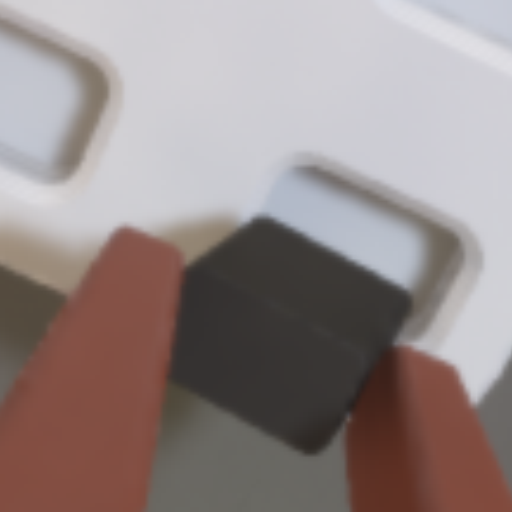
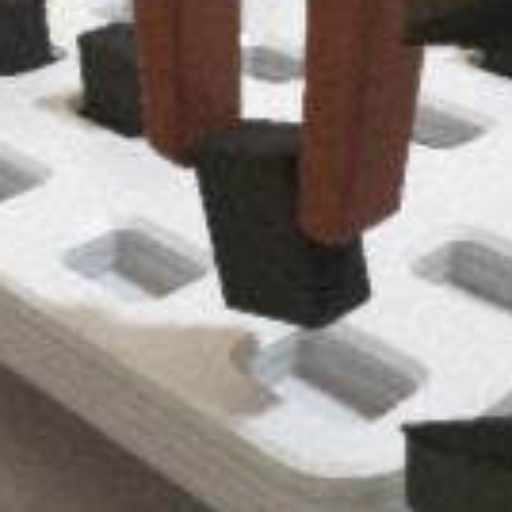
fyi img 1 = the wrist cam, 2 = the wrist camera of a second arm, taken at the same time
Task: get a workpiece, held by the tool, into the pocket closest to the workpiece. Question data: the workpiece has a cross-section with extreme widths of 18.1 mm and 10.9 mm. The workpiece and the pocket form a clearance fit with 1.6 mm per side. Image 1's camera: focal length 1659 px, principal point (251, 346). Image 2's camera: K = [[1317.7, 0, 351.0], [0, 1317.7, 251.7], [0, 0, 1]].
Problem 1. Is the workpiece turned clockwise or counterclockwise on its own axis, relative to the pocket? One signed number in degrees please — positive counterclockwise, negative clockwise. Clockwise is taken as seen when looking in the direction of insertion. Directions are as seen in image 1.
1
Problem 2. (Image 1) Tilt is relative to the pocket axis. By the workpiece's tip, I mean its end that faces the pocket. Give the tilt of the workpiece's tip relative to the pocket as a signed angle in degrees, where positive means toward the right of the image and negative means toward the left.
+12°
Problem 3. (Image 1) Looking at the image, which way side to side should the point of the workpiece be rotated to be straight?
Left
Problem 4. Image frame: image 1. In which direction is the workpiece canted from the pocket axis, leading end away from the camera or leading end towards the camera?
away
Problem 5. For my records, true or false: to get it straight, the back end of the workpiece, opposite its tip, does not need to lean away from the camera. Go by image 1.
False
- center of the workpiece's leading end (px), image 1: (313, 299)
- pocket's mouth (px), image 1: (352, 262)
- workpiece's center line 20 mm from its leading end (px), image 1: (259, 354)
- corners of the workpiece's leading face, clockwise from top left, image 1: (255, 207), (420, 295), (370, 389), (210, 302)
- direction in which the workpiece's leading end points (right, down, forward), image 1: [0.27, -0.26, 0.93]
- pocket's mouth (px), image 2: (328, 364)
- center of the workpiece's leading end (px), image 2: (297, 302)
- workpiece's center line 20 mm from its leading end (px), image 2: (267, 152)
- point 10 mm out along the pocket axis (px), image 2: (328, 299)
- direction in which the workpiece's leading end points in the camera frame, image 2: [0.17, 0.92, 0.36]
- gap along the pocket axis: 9 mm
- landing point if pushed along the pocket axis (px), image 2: (299, 362)
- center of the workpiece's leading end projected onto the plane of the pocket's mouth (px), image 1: (315, 268)
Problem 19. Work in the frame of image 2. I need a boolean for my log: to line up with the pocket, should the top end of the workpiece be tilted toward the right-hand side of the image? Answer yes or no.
yes
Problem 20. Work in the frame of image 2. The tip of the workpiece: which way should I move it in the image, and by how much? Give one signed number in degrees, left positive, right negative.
9°
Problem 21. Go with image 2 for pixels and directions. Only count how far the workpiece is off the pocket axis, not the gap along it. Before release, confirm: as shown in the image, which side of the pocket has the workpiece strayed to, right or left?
Left
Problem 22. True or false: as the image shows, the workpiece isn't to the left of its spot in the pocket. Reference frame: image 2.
False
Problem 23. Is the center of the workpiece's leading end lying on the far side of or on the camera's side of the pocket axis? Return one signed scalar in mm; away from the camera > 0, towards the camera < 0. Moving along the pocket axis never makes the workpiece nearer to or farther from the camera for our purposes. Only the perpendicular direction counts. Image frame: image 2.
1
